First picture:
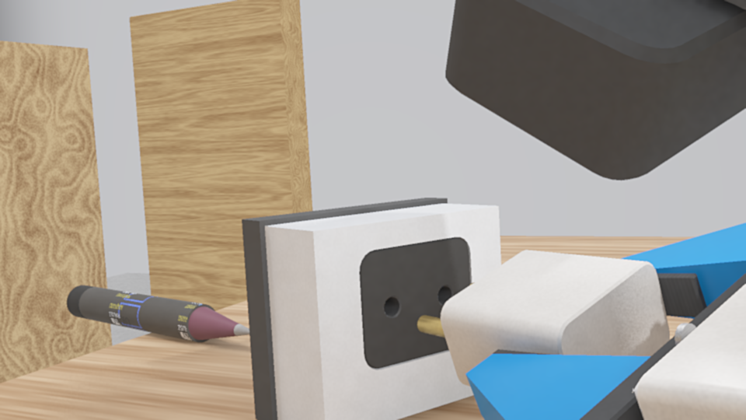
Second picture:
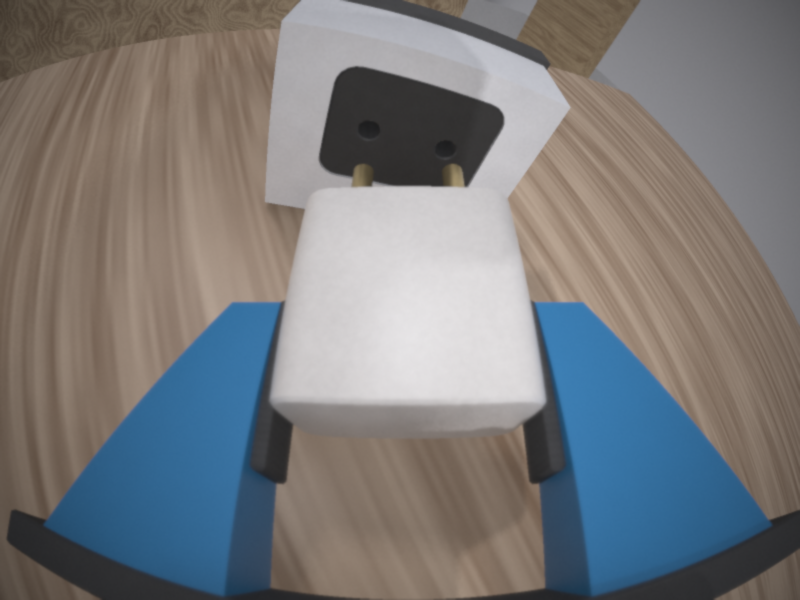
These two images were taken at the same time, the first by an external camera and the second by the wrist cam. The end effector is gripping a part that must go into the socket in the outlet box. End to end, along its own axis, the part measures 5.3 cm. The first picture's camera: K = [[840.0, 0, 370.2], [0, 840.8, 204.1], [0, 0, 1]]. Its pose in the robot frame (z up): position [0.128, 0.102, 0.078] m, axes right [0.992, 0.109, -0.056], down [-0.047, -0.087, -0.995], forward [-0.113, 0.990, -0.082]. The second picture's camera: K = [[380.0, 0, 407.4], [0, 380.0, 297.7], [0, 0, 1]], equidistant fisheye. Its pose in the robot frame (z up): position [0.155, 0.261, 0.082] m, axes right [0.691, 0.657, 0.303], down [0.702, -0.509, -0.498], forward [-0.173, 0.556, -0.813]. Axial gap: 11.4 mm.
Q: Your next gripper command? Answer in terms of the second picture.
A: Turn the part 18° clockwise, as seen from its tail end. Then guide it straight in.
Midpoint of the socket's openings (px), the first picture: (419, 301)
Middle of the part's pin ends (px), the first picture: (448, 306)
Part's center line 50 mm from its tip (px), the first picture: (607, 336)
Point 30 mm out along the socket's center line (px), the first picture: (500, 316)
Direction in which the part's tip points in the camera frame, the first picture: [-0.61, -0.03, 0.80]
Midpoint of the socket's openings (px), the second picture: (407, 140)
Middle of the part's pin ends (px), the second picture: (407, 169)
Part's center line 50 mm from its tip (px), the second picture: (407, 404)
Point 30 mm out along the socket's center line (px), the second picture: (407, 234)
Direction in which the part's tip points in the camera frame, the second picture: [0.00, -0.85, 0.52]
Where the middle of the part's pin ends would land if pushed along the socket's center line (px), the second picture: (407, 140)
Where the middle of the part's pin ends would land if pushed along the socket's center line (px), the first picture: (419, 301)
